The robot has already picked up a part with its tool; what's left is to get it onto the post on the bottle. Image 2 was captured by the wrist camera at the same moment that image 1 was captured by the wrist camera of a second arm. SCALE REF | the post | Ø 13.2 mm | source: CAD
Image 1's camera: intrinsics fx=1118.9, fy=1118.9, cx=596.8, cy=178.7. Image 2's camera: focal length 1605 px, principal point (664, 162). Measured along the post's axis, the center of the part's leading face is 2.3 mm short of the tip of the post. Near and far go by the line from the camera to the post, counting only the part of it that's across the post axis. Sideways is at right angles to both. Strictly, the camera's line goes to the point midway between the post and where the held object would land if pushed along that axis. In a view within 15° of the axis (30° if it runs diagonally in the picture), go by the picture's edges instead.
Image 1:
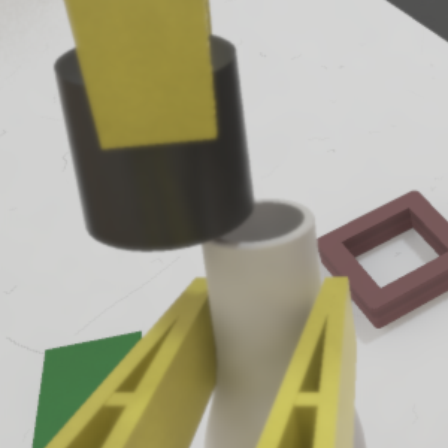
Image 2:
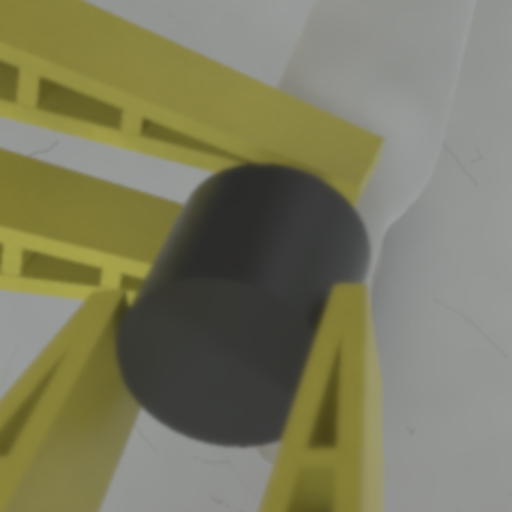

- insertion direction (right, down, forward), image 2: [0.00, -0.51, 0.86]
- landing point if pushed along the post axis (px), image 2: (280, 230)
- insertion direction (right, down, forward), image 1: [-0.02, 0.91, 0.41]
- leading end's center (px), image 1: (172, 213)
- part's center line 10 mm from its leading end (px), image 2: (249, 303)
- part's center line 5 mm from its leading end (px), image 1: (165, 174)
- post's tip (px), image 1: (257, 221)
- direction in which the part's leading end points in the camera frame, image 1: [-0.03, 0.90, 0.44]
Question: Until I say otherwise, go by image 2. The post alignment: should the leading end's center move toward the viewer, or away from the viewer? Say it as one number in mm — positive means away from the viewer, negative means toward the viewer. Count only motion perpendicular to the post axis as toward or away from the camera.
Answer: 8
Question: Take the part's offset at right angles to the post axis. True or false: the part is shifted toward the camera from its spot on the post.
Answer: True
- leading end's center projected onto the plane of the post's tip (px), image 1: (174, 231)
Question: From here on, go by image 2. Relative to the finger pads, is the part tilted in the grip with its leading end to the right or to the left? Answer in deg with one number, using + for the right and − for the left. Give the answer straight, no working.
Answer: 2
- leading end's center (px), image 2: (275, 243)
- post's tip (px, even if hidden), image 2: (295, 307)
